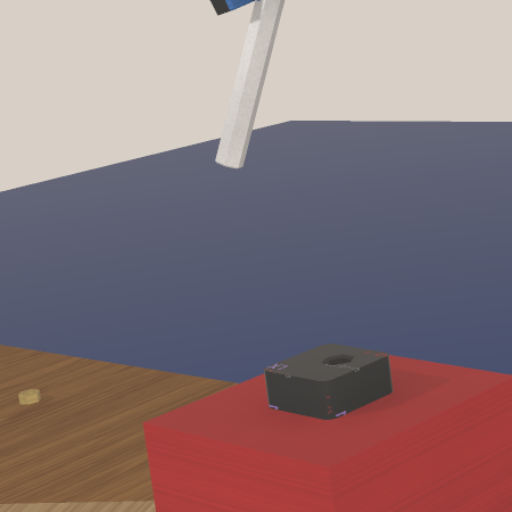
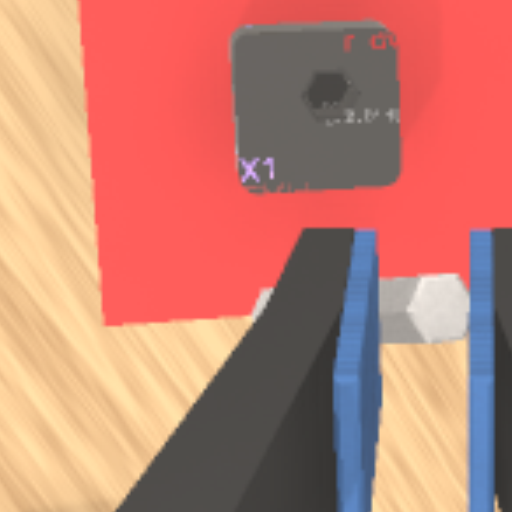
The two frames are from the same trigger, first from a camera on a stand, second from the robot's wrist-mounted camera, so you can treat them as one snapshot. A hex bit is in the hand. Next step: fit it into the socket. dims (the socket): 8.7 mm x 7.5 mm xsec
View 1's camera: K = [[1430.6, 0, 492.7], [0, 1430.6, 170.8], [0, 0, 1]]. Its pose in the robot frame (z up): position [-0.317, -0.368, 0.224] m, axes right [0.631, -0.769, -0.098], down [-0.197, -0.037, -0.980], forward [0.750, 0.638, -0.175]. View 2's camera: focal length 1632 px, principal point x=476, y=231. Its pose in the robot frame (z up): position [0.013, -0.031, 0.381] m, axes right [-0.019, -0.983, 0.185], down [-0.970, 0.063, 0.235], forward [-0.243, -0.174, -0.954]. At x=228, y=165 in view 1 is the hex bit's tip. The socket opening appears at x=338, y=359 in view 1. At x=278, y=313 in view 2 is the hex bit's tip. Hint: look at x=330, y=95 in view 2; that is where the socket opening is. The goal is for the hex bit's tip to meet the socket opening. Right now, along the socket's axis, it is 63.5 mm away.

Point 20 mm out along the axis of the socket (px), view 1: x=330, y=296
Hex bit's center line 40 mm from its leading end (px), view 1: x=262, y=32
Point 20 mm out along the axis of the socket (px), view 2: x=342, y=114
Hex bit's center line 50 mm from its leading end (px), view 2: x=409, y=309
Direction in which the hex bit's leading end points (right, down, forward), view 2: [-0.40, 0.05, 0.91]
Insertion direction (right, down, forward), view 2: [-0.18, -0.24, 0.95]
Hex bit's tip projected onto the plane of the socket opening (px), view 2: x=253, y=211
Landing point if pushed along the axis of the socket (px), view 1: x=256, y=373

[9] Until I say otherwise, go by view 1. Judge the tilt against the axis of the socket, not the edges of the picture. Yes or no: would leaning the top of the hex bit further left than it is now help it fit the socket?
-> yes

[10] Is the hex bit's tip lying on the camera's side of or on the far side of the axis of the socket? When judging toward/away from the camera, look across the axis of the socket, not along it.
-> Camera's side

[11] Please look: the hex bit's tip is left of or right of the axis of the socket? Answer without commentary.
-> Left

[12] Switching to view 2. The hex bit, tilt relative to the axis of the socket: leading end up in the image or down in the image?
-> Down

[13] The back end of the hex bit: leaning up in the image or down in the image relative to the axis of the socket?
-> Up

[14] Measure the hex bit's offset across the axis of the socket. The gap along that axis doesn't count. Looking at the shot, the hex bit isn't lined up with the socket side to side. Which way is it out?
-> Left

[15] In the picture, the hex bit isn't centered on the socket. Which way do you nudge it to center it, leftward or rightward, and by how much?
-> Rightward, 14 mm
